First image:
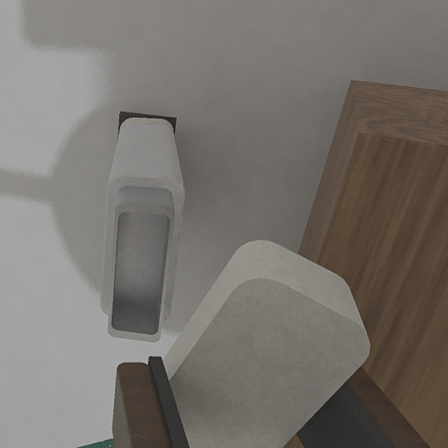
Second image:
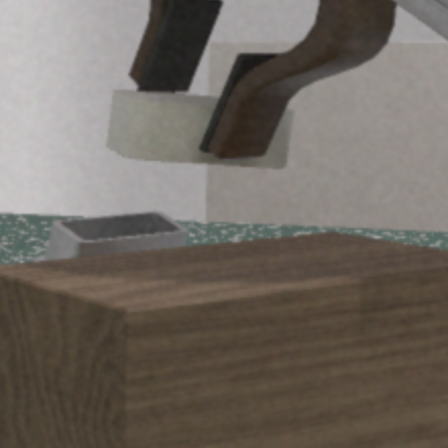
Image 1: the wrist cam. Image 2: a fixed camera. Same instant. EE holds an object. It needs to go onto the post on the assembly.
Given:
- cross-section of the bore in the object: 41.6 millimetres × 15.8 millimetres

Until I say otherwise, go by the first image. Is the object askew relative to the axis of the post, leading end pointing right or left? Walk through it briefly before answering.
Leading end at (235, 349)
10 mm back along its center line: (233, 383)
If it were straight, that would be at (245, 387)
The difference has a component of 10.9 px left
At about 6.16 px/mm, that's 10.9 / 6.16 = 1.8 mm
Its back end leans asin(1.8 / 10) = 10° that way, so its leading end points right
So: right
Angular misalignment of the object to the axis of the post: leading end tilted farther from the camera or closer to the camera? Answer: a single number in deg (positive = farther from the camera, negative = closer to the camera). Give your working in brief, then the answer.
Leading end at (235, 349)
10 mm back along its center line: (233, 383)
If it were straight, that would be at (245, 387)
The difference has a component of 3.4 px closer to the camera
At about 4.6 px/mm, that's 3.4 / 4.6 = 0.7 mm
Its back end leans asin(0.7 / 10) = 4° that way, so its leading end points farther from the camera
So: 4
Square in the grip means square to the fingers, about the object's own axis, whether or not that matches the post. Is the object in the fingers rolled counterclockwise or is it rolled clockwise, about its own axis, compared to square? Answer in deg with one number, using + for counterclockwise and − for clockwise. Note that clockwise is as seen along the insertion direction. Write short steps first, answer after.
Across its leading end, its midline runs from (187, 322) to (285, 378)
Square in the fingers, that would run from (182, 337) to (293, 362)
So it's rolled about 22° clockwise
So: -22
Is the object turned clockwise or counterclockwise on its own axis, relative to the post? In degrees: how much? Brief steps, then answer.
Across its leading end, its midline runs from (187, 322) to (285, 378)
Matched to the post, that would run from (182, 336) to (293, 363)
So it's rolled about 21° clockwise
So: clockwise, 21°
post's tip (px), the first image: (139, 276)
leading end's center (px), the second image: (196, 157)
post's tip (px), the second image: (121, 226)
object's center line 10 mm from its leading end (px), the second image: (201, 119)
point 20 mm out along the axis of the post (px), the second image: (137, 159)
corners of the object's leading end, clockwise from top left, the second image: (101, 144), (260, 155), (292, 170), (125, 159)
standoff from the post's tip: 28.2 mm
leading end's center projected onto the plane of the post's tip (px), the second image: (171, 254)
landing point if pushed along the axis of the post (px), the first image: (216, 274)
